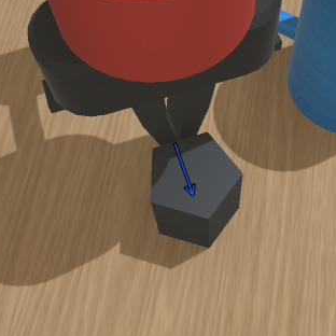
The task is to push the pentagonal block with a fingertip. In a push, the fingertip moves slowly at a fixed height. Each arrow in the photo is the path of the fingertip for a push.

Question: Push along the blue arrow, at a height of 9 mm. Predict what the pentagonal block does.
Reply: It slides along with almost no turn.
